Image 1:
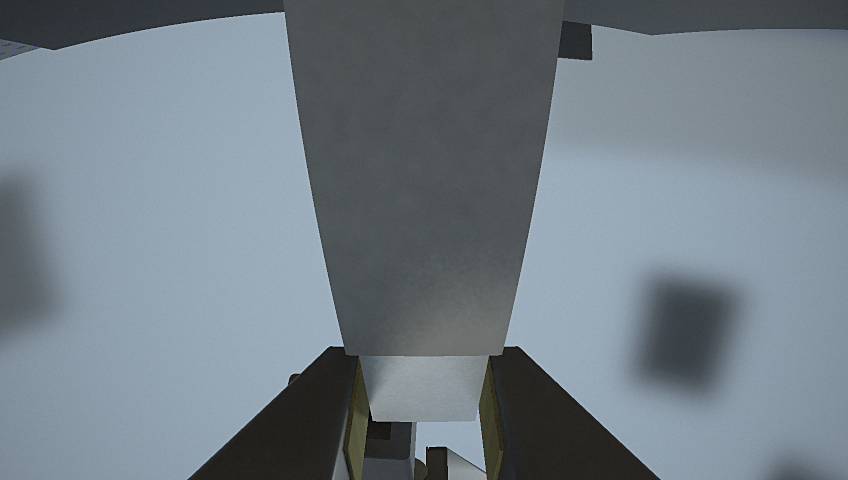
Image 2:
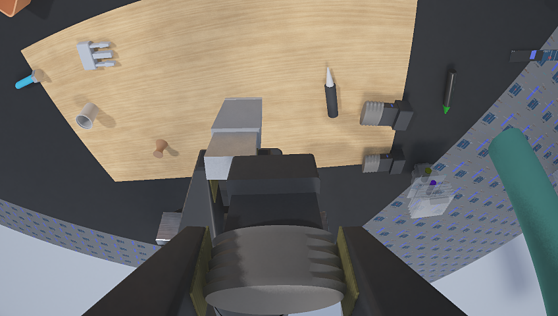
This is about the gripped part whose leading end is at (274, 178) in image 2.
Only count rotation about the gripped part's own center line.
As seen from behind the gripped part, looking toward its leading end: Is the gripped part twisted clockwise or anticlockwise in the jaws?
anticlockwise
